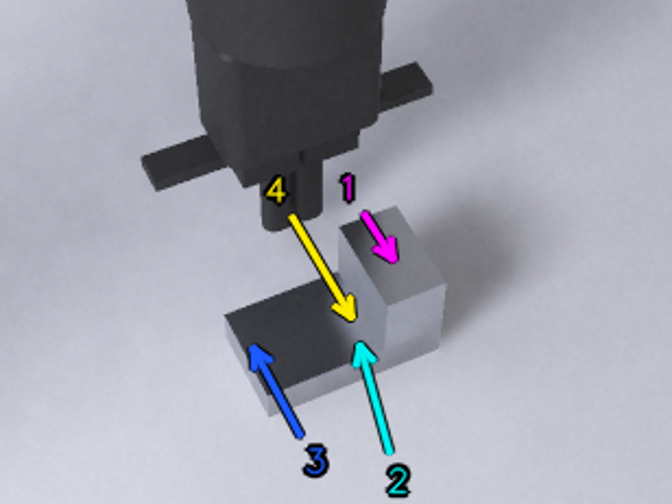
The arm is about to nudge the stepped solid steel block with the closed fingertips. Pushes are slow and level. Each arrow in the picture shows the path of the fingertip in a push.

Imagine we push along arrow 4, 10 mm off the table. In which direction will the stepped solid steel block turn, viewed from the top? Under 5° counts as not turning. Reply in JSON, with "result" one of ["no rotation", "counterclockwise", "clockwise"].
{"result": "no rotation"}
